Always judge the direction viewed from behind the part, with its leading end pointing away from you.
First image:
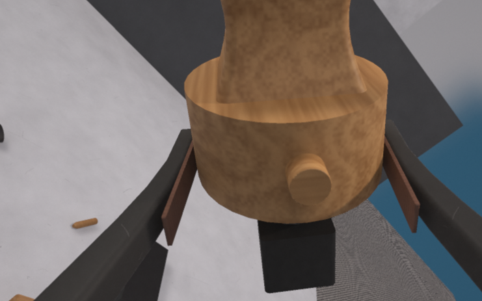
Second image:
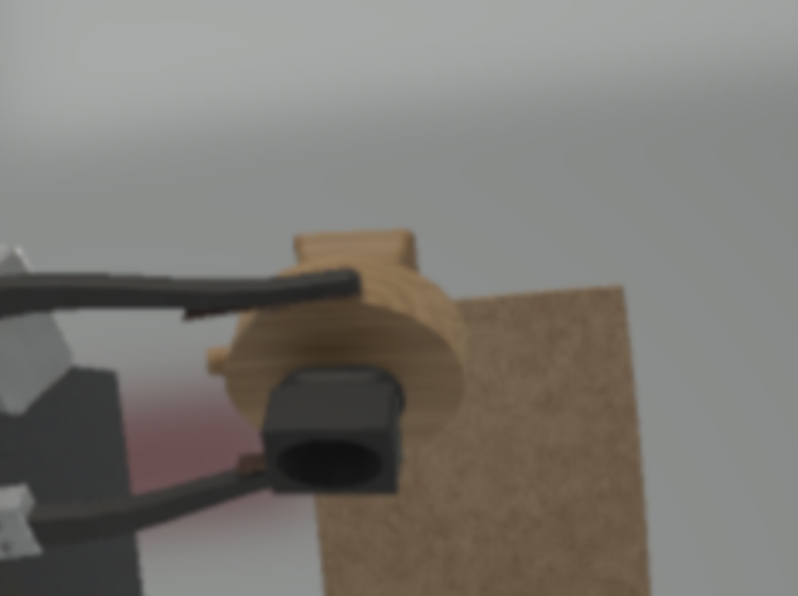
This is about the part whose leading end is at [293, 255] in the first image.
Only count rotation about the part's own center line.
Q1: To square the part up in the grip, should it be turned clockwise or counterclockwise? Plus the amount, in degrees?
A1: 6 degrees clockwise
